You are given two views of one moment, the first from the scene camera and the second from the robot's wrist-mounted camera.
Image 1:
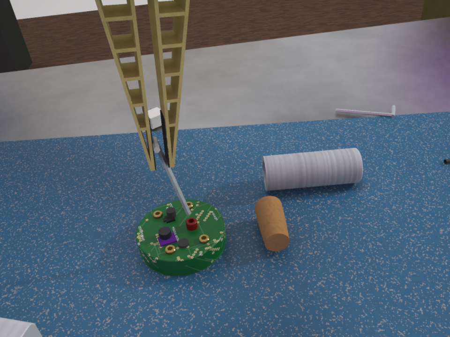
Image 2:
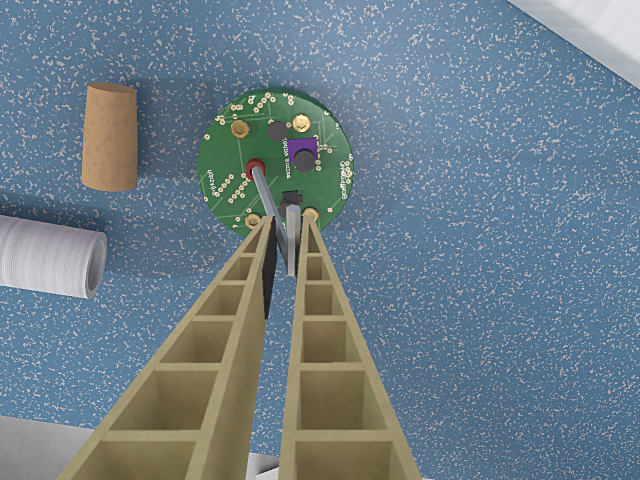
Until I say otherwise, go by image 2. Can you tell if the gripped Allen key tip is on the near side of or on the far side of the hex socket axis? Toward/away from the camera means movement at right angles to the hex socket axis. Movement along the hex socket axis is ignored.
near side
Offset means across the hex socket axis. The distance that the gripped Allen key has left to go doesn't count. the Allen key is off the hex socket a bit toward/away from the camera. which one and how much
toward, 3.1 mm
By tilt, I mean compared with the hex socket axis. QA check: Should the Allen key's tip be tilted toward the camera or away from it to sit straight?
The tip should be tilted 10° away from the camera.
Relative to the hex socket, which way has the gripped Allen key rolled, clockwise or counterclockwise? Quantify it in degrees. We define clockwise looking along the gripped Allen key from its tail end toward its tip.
clockwise, 5 degrees
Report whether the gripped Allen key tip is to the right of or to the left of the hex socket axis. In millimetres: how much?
right, 0.3 mm
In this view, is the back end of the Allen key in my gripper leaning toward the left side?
No
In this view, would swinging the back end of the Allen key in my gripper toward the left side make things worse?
No
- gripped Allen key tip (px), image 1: (188,213)
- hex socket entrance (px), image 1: (191,220)
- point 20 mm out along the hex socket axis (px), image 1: (186,194)
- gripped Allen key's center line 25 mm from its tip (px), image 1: (172,177)
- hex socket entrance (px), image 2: (255,171)
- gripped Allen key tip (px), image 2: (256,170)
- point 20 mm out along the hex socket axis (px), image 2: (252,191)
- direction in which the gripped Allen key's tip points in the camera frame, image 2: [-0.28, -0.59, 0.76]
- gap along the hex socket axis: 8.2 mm
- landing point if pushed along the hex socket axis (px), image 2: (257,162)
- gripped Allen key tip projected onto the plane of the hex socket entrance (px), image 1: (190,224)
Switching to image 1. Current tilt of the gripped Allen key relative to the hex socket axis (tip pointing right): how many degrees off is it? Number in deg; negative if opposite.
+13
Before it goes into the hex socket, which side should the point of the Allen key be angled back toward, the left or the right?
It should be angled back toward the left.
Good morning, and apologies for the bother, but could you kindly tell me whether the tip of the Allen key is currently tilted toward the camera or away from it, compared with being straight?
Toward
